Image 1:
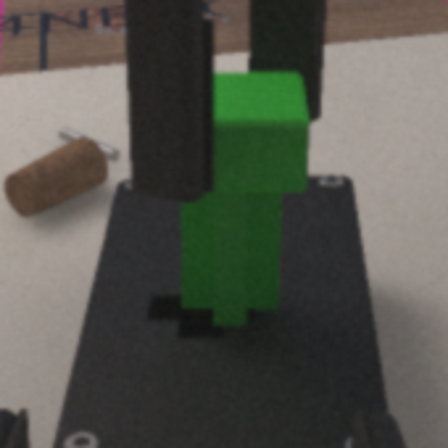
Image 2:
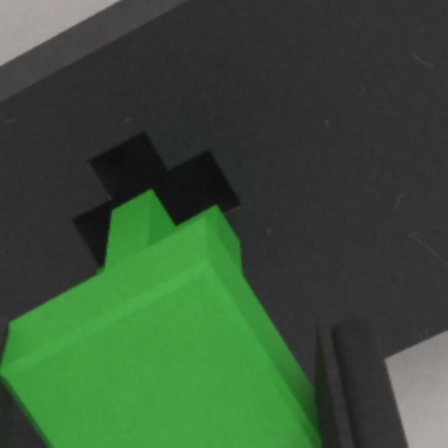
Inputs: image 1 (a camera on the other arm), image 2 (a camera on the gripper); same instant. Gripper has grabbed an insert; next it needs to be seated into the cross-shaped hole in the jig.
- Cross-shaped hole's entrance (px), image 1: (203, 306)
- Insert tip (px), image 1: (230, 300)
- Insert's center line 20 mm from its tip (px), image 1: (231, 213)
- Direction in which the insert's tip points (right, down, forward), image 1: [0.02, 0.88, 0.48]
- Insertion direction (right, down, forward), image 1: [0.06, 0.85, 0.52]
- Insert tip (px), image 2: (167, 255)
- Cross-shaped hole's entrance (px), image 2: (155, 213)
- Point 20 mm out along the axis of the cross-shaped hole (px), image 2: (142, 270)
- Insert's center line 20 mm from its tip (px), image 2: (165, 318)
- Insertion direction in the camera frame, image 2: [0.10, -0.31, 0.95]
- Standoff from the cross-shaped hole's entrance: 2.2 mm
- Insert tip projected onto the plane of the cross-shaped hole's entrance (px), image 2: (168, 249)
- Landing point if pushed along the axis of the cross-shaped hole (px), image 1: (230, 309)

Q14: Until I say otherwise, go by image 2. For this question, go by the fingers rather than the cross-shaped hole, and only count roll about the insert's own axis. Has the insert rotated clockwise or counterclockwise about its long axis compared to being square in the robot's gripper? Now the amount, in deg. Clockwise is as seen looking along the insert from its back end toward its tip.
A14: Counterclockwise, 31°

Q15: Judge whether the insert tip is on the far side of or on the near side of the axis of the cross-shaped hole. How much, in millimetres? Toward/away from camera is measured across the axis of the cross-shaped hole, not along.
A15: Far side, 5.0 mm

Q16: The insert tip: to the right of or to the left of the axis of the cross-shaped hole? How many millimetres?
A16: Right, 2.9 mm

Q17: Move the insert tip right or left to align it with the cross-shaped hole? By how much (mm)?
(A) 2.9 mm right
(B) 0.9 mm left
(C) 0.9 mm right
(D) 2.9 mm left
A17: D

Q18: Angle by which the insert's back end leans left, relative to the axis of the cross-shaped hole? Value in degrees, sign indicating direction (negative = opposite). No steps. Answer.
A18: -3

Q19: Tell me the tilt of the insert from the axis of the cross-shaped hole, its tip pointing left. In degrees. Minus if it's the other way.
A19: 3

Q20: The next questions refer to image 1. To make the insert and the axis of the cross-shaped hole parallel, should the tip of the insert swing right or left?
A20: Right

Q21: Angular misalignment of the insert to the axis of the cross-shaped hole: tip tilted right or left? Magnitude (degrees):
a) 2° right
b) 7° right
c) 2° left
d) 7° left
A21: c
